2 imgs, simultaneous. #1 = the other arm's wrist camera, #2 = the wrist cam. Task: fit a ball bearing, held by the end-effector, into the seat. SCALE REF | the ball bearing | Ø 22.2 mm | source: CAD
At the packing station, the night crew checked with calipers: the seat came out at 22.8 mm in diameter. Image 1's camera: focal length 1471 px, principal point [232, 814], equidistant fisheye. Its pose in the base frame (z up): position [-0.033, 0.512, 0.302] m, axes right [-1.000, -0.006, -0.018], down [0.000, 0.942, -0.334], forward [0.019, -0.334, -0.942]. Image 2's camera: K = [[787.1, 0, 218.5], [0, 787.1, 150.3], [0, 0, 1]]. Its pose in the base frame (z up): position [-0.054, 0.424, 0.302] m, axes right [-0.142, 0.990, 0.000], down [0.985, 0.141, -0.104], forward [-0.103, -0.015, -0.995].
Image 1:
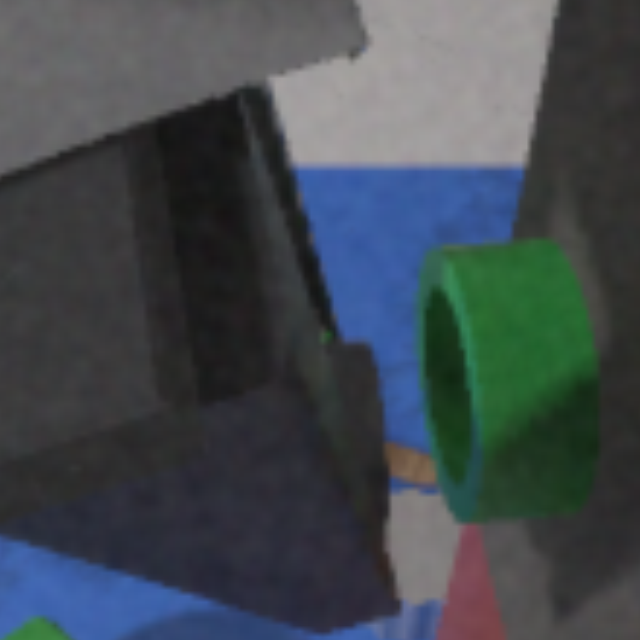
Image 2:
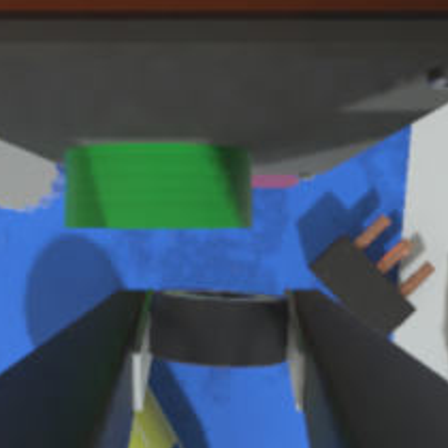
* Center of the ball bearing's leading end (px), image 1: [372, 445]
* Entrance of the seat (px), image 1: [446, 385]
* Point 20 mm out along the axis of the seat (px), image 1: [269, 404]
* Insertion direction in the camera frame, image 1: [0.99, -0.13, 0.03]
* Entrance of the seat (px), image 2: [158, 228]
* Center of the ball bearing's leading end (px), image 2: [220, 294]
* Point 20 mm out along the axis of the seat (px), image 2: [158, 349]
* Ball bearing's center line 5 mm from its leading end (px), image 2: [219, 326]
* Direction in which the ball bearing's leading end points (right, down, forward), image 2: [0.05, -0.99, 0.10]
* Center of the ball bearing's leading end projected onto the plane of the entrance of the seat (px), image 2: [220, 228]
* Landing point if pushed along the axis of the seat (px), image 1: [472, 435]

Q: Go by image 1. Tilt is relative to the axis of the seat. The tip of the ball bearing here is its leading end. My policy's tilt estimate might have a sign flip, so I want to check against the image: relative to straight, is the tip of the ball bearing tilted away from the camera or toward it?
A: The tip is tilted toward the camera.

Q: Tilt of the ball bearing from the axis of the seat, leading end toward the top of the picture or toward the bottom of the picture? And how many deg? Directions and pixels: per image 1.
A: 2.6° down

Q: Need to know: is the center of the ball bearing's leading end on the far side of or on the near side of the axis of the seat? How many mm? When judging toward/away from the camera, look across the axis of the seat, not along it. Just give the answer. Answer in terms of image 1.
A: 10.3 mm to the near side

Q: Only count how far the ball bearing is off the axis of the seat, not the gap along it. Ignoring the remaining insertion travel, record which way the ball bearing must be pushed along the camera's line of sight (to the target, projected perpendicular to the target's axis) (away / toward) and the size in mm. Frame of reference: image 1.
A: Away, 10.3 mm

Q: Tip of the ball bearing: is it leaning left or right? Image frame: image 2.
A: Right.
